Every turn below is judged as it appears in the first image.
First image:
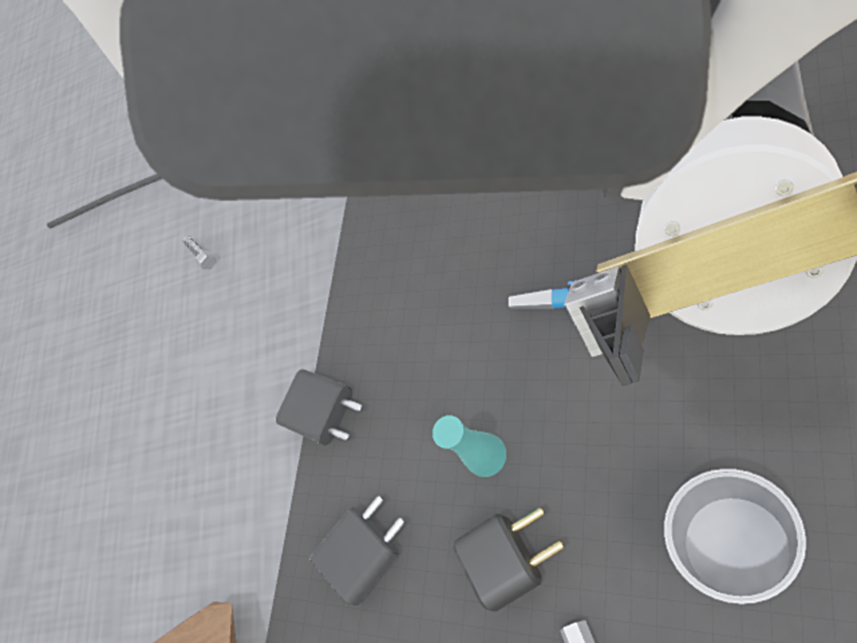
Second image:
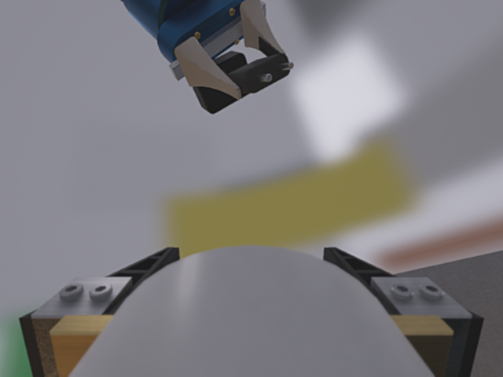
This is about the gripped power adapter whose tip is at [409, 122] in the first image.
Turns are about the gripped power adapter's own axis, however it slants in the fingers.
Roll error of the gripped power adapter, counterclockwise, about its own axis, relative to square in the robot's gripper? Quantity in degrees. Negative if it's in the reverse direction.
8
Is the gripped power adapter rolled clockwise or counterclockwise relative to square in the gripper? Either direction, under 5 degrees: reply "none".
counterclockwise
